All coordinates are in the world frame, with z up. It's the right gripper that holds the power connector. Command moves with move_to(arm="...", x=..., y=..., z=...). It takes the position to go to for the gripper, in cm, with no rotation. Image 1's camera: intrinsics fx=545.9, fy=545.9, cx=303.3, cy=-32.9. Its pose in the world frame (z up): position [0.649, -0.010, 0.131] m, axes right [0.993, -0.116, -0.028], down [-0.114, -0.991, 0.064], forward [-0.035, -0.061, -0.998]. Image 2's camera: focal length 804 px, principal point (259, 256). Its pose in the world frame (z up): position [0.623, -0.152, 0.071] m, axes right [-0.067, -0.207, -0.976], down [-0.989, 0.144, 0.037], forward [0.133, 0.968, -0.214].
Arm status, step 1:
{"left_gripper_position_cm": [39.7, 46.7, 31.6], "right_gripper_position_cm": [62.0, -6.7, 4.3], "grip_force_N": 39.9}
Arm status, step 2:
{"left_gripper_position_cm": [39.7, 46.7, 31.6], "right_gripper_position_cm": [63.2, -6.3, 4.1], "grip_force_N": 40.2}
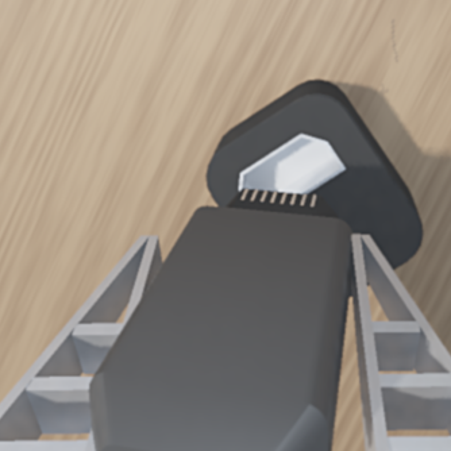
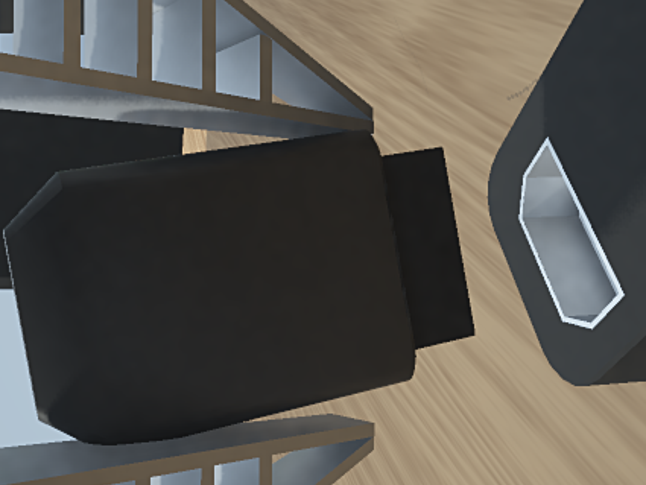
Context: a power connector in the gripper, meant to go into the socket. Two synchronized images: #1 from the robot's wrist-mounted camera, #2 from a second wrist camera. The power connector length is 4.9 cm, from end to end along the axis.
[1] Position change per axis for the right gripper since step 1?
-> [1.2, 0.4, -0.2]
